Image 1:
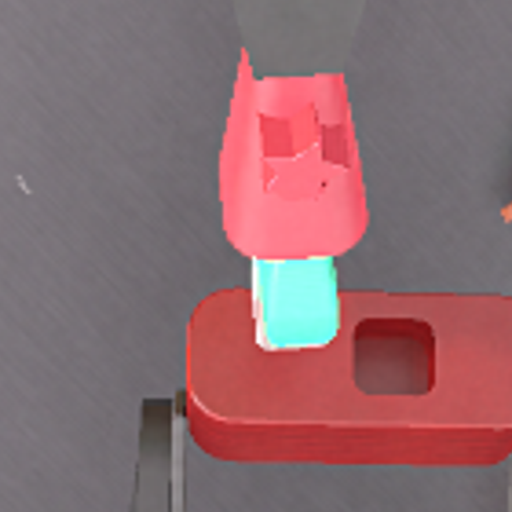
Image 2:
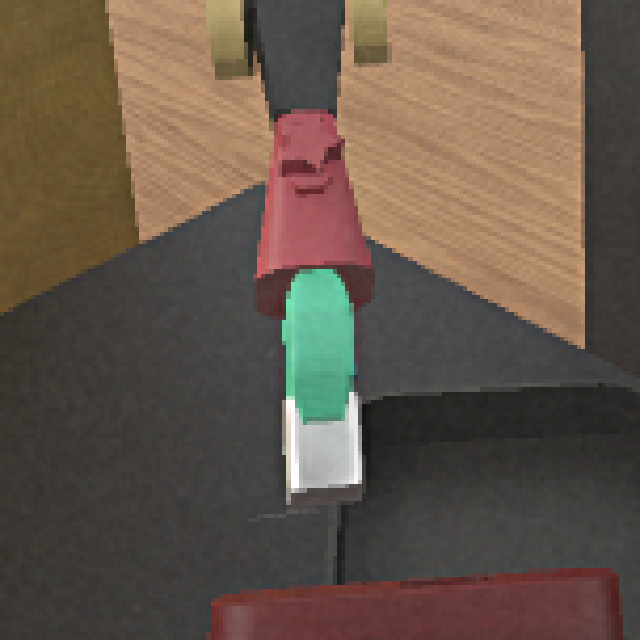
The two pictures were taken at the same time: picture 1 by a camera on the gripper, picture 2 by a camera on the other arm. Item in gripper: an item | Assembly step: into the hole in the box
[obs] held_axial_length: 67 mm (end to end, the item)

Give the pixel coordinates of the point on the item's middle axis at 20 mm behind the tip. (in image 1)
[292, 209]

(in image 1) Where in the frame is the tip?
[292, 318]

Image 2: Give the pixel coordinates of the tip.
[325, 496]

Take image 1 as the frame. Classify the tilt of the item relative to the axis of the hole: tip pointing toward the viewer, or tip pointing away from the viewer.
Toward

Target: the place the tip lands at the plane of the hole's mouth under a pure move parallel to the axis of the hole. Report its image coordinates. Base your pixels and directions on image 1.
[288, 346]

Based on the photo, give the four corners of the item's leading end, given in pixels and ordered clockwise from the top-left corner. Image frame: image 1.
[254, 292], [324, 286], [331, 345], [260, 351]

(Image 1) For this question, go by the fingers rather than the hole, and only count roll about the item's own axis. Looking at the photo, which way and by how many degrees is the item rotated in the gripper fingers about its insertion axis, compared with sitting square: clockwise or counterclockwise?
counterclockwise, 5°

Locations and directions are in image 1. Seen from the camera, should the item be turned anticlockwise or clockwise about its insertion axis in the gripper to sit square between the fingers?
Clockwise

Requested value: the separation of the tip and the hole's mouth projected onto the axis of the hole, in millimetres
9

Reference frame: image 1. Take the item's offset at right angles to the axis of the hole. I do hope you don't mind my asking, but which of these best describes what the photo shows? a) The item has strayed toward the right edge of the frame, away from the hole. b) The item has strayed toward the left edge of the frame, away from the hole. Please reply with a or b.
b

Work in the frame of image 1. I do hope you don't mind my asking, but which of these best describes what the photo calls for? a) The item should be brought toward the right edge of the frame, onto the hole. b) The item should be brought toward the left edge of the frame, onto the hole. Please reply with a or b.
a

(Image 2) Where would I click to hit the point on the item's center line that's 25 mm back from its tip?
[313, 274]

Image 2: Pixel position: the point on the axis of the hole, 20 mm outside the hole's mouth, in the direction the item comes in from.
[433, 380]

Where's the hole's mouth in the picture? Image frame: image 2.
[444, 581]

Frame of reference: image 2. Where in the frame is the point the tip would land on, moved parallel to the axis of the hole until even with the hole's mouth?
[327, 589]

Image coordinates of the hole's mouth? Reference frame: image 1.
[394, 356]

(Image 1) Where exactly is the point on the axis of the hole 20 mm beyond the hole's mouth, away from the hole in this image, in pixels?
[415, 291]

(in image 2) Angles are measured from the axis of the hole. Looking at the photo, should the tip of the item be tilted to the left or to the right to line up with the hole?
To the left.

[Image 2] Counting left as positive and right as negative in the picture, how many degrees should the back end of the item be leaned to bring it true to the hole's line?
-3°
